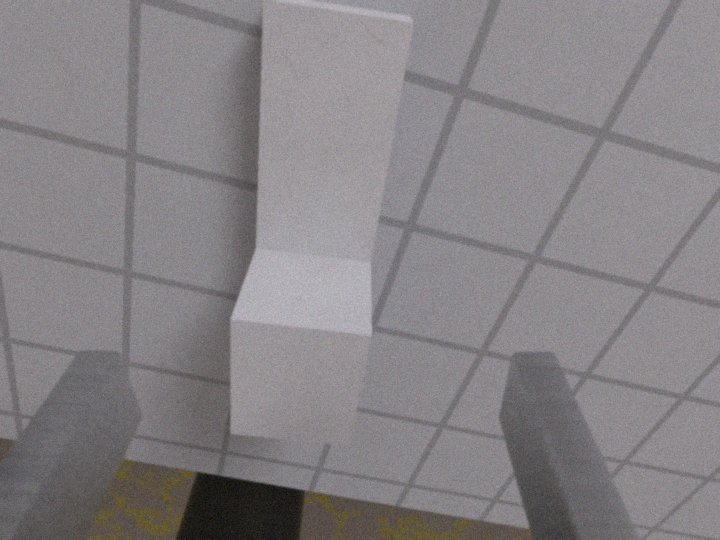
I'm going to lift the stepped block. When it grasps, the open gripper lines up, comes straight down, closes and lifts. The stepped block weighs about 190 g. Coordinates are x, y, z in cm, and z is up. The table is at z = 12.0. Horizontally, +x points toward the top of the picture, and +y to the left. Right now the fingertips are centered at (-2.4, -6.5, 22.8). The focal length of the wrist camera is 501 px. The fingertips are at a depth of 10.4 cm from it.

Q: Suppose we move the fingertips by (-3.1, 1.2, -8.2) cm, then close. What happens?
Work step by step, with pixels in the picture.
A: Open fingertips: (206, 282) and (409, 282)
Their height above the table: 2.6 cm
Way in: clear.
The fingers overlap it by 3.4 cm from their tips.
Width at the pads: 4.6 cm
Once gripped, the pads press on it about 5° from head-on.
Weight: about 190 g
Center of mass: (310, 278), 0.3 cm horizontally from the middle of where it's gripped
The pads can hold that.
Answer: It's held firmly, and lifts cleanly.
